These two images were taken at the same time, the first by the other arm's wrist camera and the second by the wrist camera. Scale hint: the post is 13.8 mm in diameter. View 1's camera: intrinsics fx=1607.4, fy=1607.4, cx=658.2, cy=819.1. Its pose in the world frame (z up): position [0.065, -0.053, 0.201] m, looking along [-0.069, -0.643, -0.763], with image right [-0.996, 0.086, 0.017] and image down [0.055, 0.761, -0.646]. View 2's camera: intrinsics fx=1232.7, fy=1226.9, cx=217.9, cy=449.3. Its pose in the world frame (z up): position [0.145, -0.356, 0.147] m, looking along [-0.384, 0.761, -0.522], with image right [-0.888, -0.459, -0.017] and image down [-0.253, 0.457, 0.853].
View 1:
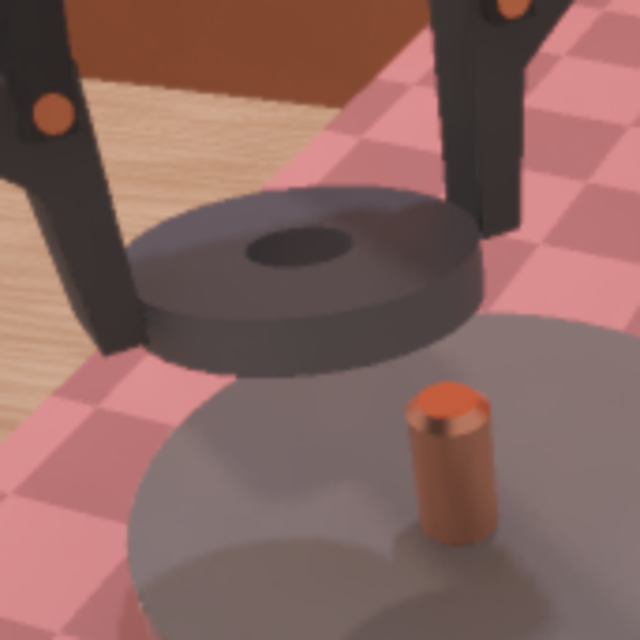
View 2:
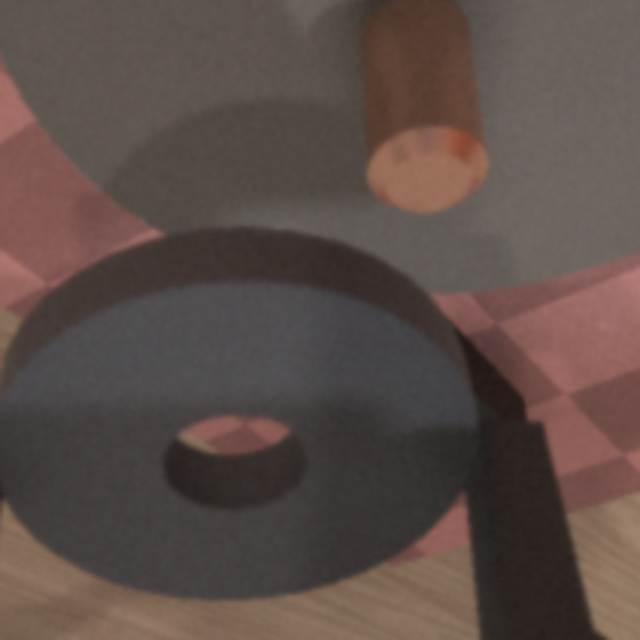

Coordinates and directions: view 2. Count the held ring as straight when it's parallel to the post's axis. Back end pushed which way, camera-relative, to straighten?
Away from the camera.
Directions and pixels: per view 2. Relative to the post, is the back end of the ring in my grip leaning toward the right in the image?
Yes
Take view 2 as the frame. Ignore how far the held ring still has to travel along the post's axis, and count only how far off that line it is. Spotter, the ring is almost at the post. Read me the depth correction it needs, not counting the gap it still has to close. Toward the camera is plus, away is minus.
+3.3 mm
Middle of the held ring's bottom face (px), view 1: [309, 302]
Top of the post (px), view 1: [447, 399]
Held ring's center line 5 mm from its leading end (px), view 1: [303, 267]
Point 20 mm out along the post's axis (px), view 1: [436, 288]
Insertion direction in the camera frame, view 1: [-0.02, 0.65, 0.76]
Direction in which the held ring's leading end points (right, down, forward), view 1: [0.03, 0.76, 0.64]
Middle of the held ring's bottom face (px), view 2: [232, 408]
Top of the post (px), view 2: [428, 183]
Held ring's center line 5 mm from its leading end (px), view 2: [234, 443]
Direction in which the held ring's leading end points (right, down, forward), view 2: [-0.03, -0.75, 0.66]
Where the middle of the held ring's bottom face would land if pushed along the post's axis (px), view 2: [235, 214]
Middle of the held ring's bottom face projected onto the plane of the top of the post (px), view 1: [336, 462]
